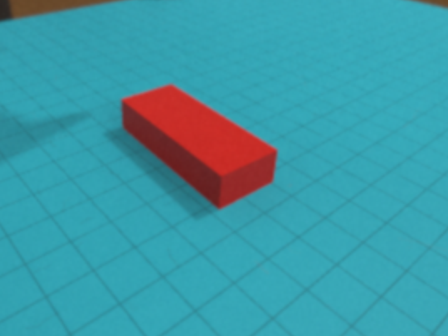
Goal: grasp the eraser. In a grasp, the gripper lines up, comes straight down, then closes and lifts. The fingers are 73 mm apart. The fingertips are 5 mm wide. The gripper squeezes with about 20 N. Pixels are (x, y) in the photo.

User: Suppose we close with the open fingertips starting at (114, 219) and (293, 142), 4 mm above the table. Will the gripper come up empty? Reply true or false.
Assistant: false
